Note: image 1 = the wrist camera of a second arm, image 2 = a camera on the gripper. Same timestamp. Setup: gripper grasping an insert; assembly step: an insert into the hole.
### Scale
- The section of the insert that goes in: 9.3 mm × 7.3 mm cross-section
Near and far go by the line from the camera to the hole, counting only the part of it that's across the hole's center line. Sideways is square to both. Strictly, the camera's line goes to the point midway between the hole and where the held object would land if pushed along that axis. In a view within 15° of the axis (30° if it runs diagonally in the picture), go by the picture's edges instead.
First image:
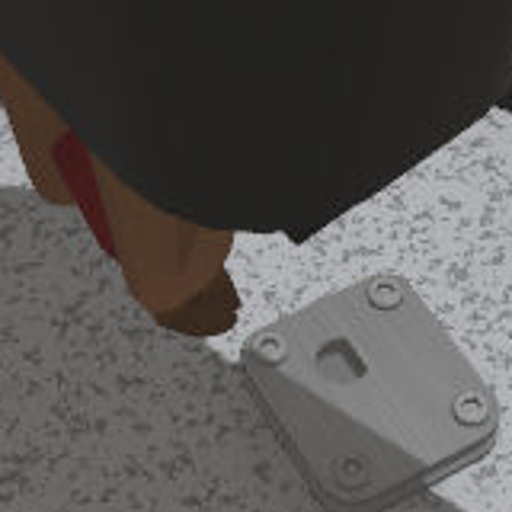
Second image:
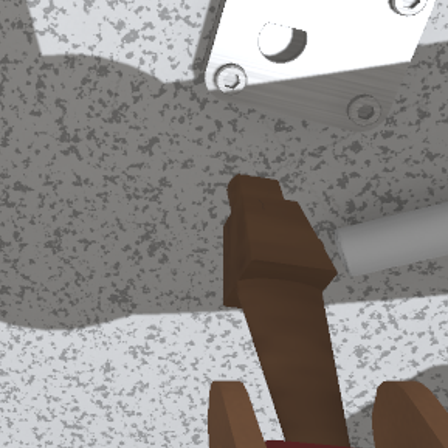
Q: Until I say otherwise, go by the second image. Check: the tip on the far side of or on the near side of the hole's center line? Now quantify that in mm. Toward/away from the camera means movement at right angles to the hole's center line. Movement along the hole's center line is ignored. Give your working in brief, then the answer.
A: The second image: tip at (252, 185), hole at (282, 40)
The first image: tip at (215, 309), hole at (342, 359)
Let g be the gap along the axis, d the offset away from the second image's camera, and s the offset to the right in the second image
s ≈ -17.2 mm
In the second image it looks 17.7 mm out along the axis: 0.31 g + 0.93 d + 0.2 s = 17.7
In the first image it looks 8.1 mm out along the axis: 0.54 g - 0.8 d - 0.27 s = 8.1
Solving: g = 26.8 mm, d = 13.8 mm
Answer: Far side, 13.8 mm
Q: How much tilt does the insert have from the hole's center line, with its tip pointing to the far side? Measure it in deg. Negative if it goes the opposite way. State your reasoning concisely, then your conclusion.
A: Tip at (252, 185)
30 mm back along its center line: (293, 346)
If it were straight, that would be at (285, 292)
The difference has a component of 64.5 px to the far side
At about 6.19 px/mm, that's 64.5 / 6.19 = 10.4 mm
Its tail end leans asin(10.4 / 30) = 20° that way, so its tip points to the near side
Answer: -20
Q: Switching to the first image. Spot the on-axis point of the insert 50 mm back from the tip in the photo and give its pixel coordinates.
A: (106, 197)
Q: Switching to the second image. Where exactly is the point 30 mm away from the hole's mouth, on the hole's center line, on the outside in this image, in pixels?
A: (318, 85)
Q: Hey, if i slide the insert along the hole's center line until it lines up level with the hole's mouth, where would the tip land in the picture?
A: (234, 129)
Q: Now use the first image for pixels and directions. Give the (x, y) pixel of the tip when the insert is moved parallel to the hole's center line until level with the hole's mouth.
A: (226, 395)
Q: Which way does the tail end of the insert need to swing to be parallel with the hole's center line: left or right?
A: Right
